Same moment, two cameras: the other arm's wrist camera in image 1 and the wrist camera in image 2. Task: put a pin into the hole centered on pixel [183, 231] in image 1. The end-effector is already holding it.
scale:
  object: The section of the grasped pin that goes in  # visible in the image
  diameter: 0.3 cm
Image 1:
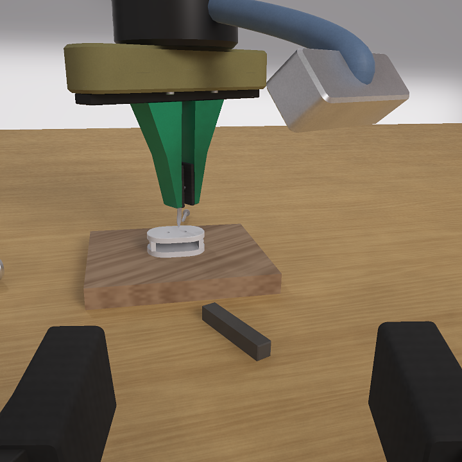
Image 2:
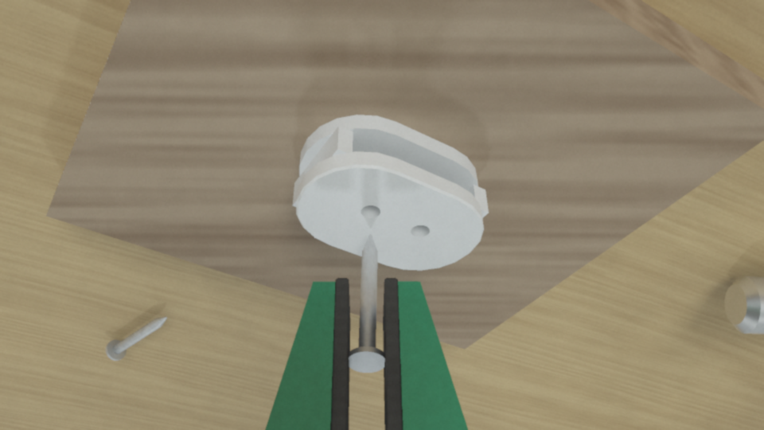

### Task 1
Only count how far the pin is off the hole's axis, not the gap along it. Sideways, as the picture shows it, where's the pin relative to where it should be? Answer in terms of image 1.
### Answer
Too far left
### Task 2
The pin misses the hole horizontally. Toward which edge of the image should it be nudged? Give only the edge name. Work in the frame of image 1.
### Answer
right
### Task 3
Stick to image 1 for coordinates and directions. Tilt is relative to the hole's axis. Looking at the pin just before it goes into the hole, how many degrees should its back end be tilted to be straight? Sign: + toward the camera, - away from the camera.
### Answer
-2°
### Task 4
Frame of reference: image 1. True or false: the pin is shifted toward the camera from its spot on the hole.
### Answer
False
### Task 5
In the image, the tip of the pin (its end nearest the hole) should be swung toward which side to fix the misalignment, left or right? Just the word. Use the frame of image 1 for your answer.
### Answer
right
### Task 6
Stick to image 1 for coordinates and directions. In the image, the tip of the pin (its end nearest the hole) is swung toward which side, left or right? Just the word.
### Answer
left
